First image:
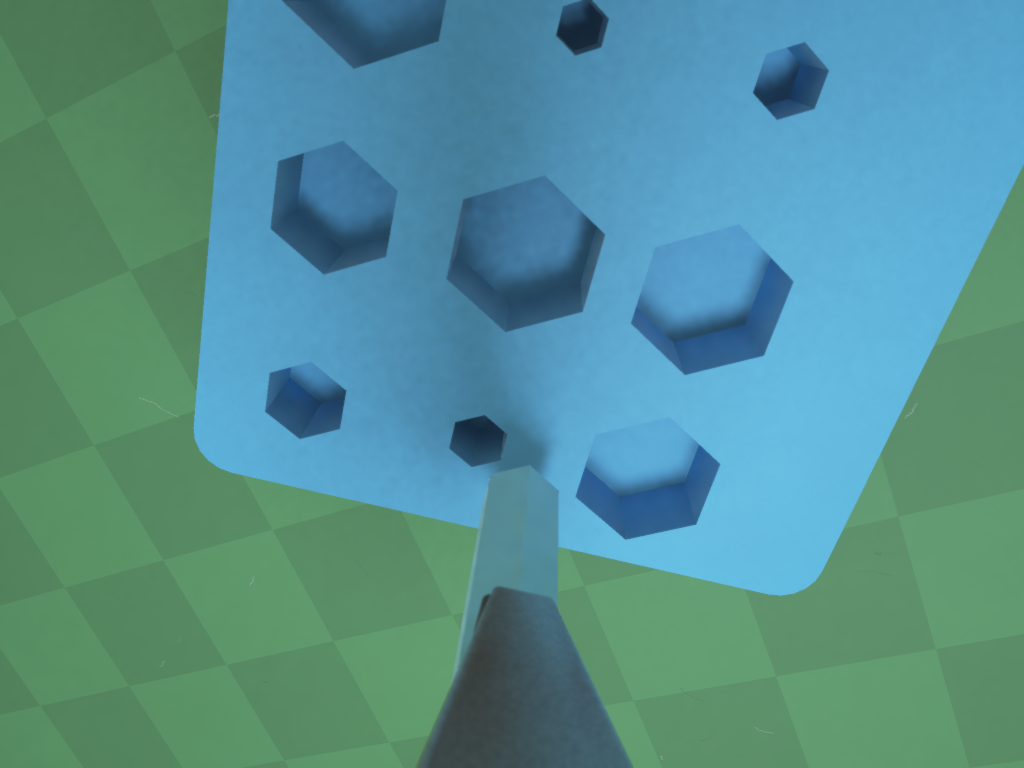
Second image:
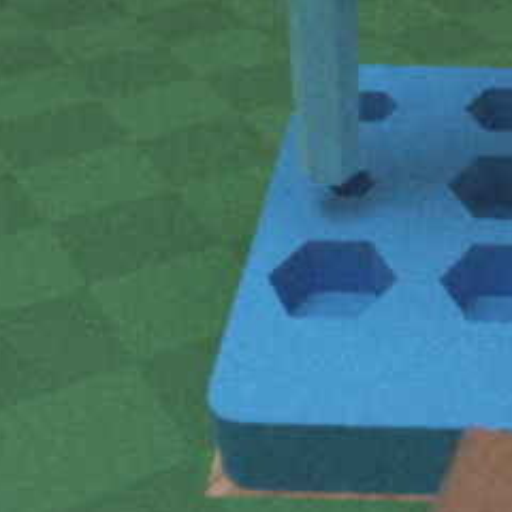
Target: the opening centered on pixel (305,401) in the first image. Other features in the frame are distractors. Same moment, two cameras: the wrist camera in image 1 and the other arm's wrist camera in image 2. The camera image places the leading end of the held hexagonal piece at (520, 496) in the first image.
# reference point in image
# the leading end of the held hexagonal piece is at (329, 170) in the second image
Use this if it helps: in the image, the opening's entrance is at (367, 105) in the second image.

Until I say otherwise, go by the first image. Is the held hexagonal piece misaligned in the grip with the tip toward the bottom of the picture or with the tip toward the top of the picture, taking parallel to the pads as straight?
up

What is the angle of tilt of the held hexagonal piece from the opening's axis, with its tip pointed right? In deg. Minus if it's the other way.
1.3

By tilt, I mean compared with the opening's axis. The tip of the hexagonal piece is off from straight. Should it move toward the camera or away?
toward

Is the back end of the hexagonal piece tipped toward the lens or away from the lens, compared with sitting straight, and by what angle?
Toward the lens, 2.1°
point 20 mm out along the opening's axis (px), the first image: (272, 452)
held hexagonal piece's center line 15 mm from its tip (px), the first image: (516, 541)
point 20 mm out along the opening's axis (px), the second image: (363, 42)
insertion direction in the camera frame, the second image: [-0.01, 0.80, 0.60]
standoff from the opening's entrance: 11.1 mm
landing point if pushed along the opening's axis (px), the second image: (333, 207)
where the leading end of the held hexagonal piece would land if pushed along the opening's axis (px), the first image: (522, 466)
